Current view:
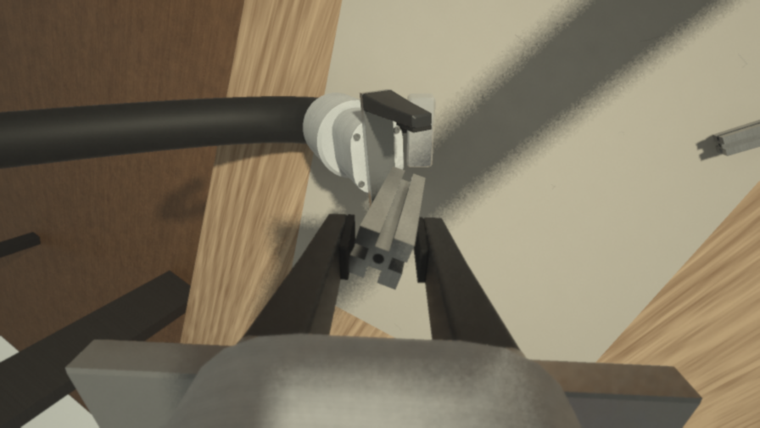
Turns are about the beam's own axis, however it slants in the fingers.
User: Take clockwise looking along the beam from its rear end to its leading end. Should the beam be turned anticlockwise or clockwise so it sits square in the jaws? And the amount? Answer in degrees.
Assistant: Anticlockwise, 16°
